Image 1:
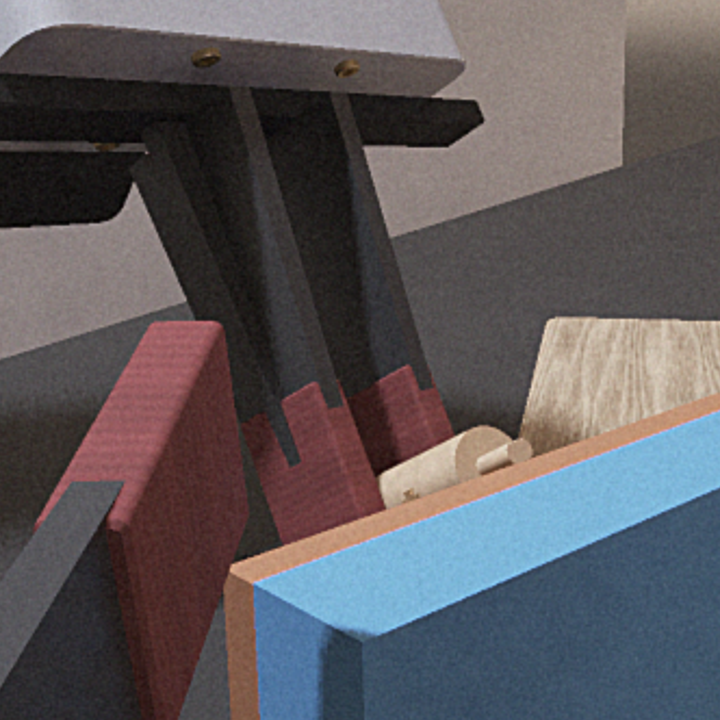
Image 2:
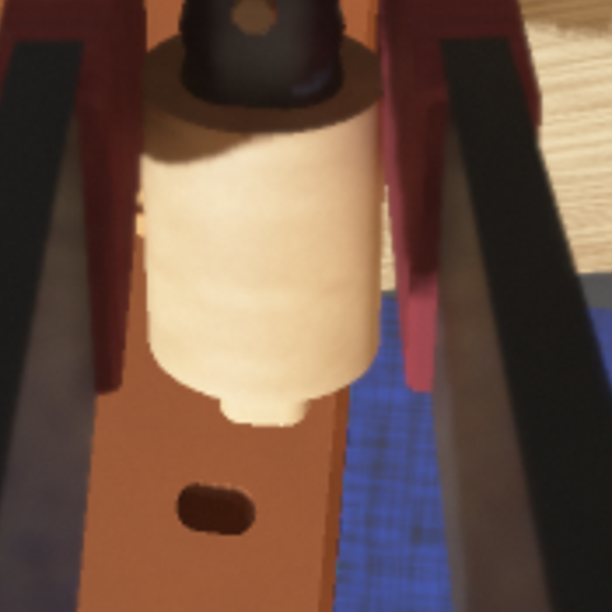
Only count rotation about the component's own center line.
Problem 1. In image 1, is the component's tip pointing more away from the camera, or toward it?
toward
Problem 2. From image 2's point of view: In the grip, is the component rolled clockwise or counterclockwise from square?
clockwise
